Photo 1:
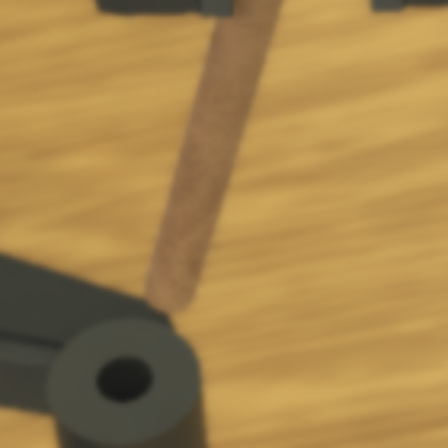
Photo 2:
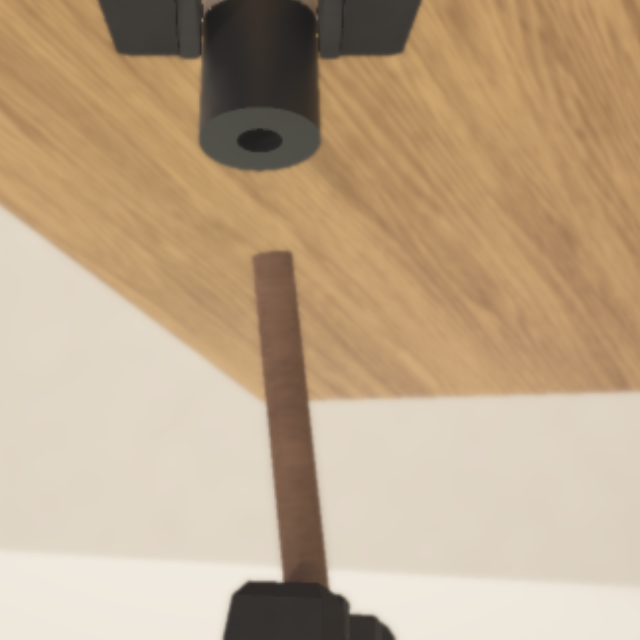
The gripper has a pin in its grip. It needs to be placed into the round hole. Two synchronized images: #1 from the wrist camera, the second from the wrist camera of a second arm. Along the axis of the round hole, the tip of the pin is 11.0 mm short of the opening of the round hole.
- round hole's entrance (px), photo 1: [124, 379]
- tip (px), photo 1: [169, 292]
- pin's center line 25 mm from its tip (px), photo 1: [235, 59]
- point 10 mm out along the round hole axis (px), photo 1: [113, 300]
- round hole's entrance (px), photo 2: [259, 140]
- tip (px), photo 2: [272, 255]
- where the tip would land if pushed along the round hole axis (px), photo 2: [271, 161]
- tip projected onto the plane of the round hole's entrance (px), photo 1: [178, 380]

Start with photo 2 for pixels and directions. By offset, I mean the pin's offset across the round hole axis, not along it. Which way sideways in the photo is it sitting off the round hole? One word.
right

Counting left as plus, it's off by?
-1 mm

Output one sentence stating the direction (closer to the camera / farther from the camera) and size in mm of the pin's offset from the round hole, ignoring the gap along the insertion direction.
The pin is 4 mm farther from the camera.

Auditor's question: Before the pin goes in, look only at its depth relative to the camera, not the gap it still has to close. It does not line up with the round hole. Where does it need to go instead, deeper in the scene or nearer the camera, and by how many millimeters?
Nearer the camera, 4 mm

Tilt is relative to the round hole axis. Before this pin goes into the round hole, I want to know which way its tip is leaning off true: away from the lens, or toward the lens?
Toward the lens

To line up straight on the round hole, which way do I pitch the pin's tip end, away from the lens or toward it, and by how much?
Away from the lens, 14°

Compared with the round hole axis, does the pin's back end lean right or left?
right

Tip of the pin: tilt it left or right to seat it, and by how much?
Right by 6°
